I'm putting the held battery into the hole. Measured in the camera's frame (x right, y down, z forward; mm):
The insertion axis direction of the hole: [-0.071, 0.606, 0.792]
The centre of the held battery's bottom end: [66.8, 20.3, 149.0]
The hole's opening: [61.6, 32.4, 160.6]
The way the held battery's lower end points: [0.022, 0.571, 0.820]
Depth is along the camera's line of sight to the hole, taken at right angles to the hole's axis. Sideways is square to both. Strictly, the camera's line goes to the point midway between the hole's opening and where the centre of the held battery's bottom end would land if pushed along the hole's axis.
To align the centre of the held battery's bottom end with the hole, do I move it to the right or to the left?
Left
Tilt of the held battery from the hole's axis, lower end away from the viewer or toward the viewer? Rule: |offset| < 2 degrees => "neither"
Away
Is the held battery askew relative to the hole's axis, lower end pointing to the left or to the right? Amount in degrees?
Right, 1.9 degrees
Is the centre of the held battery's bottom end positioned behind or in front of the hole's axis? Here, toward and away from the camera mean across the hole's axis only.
Behind
